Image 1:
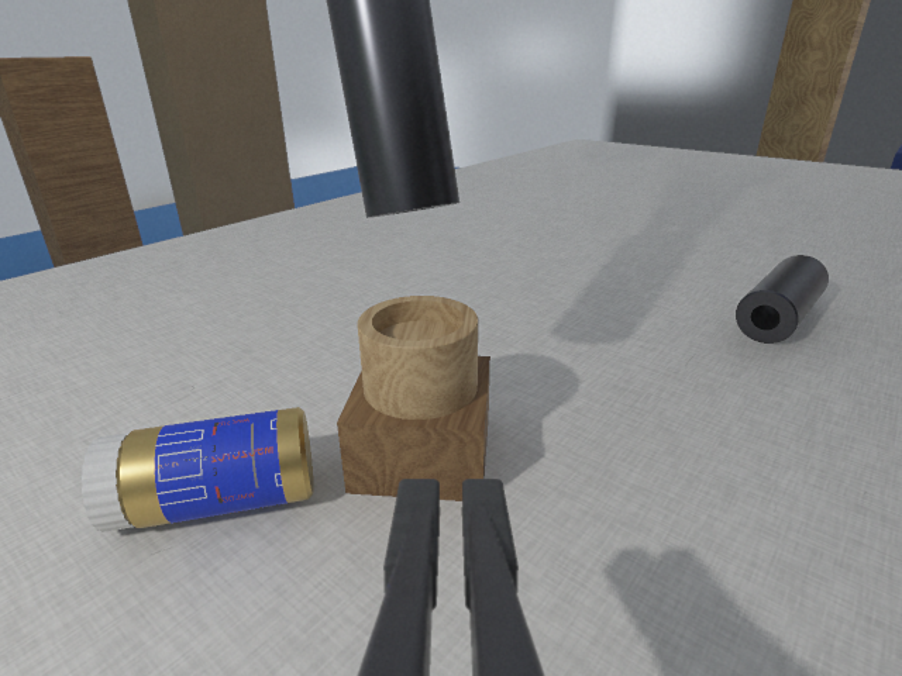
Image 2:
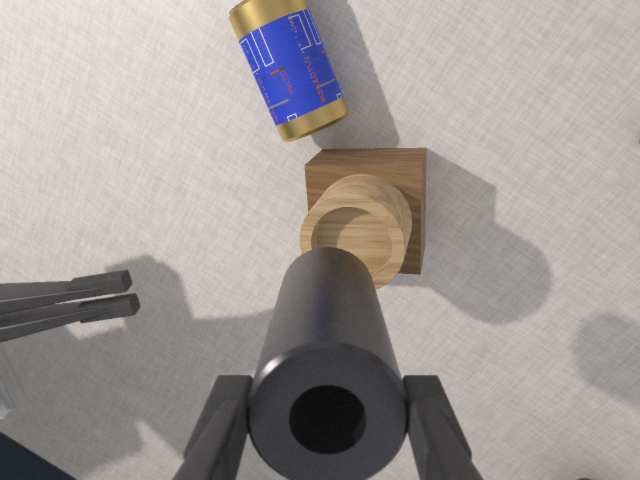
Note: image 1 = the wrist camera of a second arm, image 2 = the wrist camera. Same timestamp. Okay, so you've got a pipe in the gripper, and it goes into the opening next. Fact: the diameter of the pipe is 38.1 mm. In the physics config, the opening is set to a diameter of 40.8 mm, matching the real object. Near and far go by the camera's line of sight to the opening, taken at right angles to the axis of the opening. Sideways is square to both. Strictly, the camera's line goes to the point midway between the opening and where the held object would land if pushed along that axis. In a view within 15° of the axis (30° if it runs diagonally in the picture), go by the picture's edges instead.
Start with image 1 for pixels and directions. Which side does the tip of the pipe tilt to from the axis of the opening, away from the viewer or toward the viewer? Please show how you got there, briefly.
If it were straight, the pipe would be seen about 75° from end-on
It's seen about 91° from end-on
Its rear end leans 91 - 75 = 16° away from the viewer, so its tip points toward the viewer
Final answer: toward
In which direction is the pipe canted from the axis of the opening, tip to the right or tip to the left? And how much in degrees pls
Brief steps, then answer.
Tip at (413, 210)
50 mm back along its center line: (391, 78)
If it were straight, that would be at (407, 73)
The difference has a component of 17.3 px to the left
At about 2.7 px/mm, that's 17.3 / 2.7 = 6.4 mm
Its rear end leans asin(6.4 / 50) = 7° that way, so its tip points to the right
Final answer: right, 7°
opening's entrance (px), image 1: (418, 319)
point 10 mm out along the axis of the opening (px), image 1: (417, 298)
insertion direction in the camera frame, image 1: [0.01, 0.89, 0.46]
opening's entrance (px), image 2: (350, 246)
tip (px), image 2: (327, 292)
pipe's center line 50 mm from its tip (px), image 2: (327, 343)
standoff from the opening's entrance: 48.4 mm
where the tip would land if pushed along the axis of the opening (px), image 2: (351, 245)
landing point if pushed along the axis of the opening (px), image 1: (417, 318)
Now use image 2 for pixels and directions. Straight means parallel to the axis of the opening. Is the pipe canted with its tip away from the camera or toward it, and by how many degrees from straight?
Tip away from the camera, 15°
